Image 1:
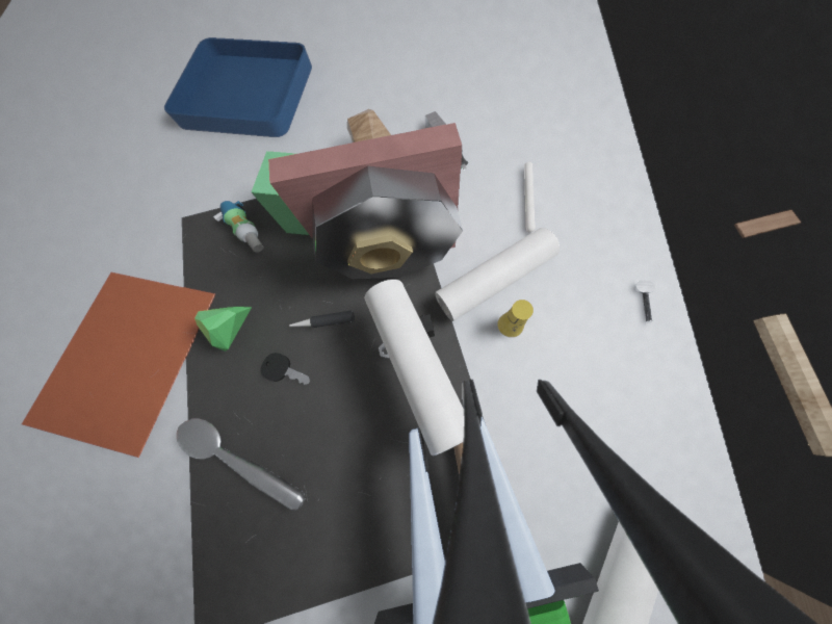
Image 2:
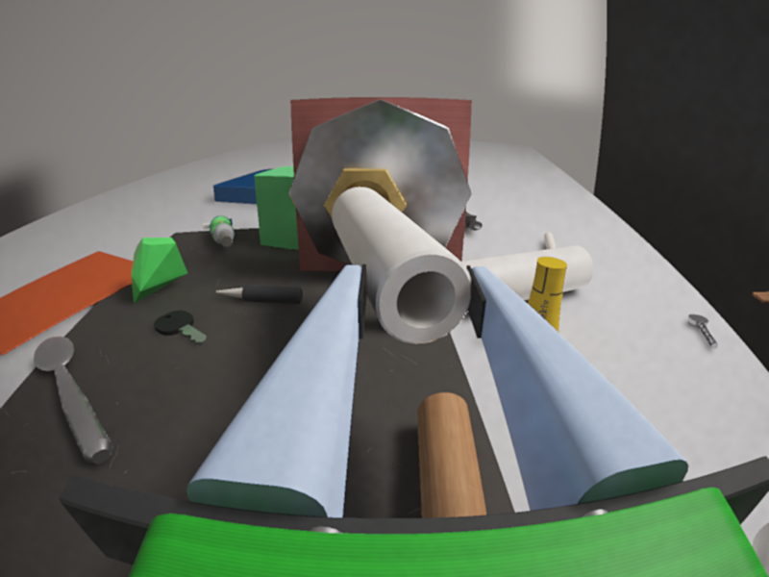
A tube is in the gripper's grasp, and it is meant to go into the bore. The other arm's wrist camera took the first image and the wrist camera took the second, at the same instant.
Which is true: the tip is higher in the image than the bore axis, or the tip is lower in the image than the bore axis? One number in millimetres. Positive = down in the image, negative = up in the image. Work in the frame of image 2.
-2.4

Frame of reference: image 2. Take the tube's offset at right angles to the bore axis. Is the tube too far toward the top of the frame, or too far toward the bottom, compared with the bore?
Too far toward the top

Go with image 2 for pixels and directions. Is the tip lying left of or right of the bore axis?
Left

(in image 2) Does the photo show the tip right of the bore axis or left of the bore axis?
Left

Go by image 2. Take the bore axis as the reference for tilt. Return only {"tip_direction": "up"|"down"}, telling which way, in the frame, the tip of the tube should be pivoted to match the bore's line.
{"tip_direction": "up"}
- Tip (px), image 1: (383,291)
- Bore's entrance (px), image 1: (380,258)
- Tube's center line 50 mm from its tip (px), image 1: (410,350)
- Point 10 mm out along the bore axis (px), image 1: (382,270)
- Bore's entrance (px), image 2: (365,205)
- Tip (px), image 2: (359,214)
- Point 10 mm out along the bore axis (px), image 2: (364,209)
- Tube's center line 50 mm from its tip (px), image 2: (378,238)
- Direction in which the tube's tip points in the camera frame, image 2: [-0.23, -0.38, 0.90]
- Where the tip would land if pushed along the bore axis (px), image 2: (362,201)
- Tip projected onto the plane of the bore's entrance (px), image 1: (377,257)

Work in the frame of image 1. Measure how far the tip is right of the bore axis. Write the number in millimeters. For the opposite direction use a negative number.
-2.0
